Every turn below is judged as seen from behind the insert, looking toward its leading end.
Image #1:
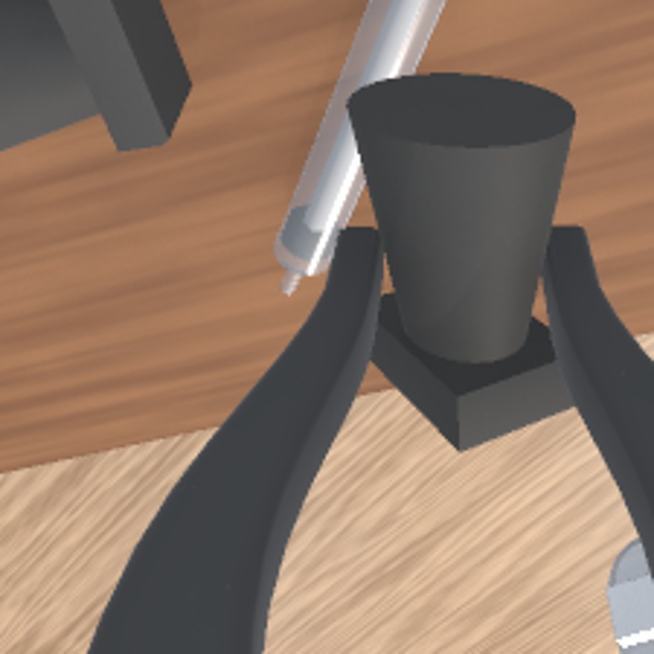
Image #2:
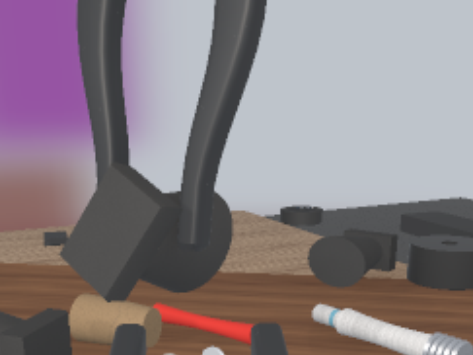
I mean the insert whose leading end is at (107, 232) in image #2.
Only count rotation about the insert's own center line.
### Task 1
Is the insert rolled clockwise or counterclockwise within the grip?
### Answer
Counterclockwise
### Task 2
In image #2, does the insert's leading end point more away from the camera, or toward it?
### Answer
Toward
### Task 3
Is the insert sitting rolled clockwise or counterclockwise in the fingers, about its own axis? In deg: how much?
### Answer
31° counterclockwise
